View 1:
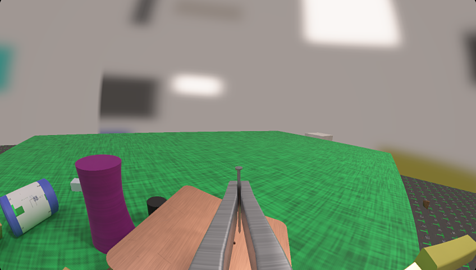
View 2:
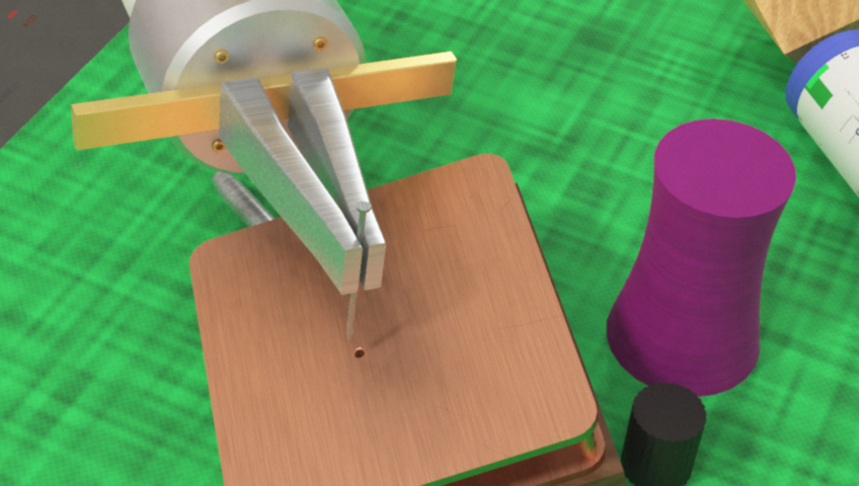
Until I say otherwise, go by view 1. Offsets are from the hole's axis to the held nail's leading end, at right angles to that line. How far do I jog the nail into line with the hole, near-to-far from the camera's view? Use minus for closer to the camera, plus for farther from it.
-2 mm

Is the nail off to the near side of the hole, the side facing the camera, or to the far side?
far

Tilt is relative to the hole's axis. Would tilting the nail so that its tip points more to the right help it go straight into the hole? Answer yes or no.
no

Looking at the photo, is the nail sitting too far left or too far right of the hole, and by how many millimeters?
Too far right, 1 mm

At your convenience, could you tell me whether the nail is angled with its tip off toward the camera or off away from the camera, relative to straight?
Away

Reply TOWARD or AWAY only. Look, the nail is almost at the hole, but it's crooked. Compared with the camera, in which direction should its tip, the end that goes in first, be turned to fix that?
TOWARD

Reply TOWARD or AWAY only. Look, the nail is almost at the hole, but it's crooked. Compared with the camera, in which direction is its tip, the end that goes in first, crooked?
AWAY
